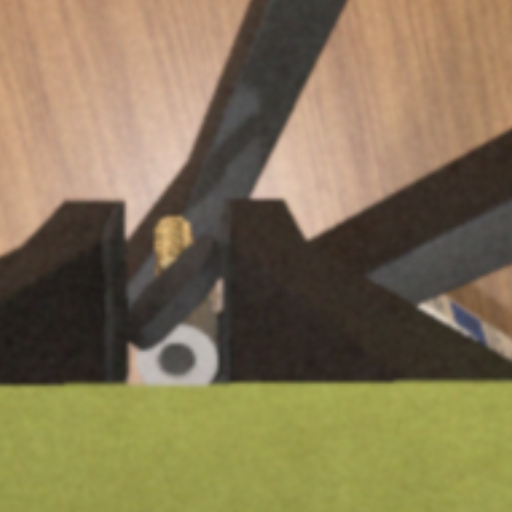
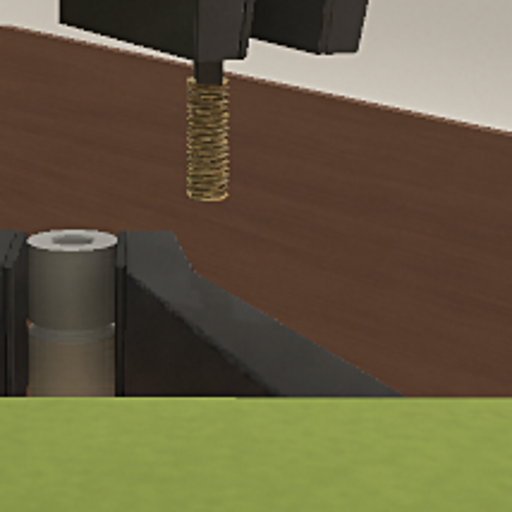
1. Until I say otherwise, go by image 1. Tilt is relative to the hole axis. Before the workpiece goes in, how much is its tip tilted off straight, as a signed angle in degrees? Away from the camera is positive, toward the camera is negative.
+2°
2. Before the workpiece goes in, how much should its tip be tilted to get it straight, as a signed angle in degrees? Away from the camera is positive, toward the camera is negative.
-2°
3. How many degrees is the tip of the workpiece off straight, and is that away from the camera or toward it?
2°, away from the camera
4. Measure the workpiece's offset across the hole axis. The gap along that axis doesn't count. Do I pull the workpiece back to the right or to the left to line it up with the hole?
right
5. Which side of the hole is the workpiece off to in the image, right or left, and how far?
Left, 2 mm
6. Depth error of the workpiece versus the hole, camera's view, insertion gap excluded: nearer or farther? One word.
nearer
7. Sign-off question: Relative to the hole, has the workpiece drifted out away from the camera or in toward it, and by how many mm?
In toward the camera, 26 mm
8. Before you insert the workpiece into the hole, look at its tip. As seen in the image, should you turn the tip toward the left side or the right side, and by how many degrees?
The right side, 3 degrees
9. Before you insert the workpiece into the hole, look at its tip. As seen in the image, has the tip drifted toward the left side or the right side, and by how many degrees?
The left side, 3 degrees
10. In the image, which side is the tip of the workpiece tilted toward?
Left
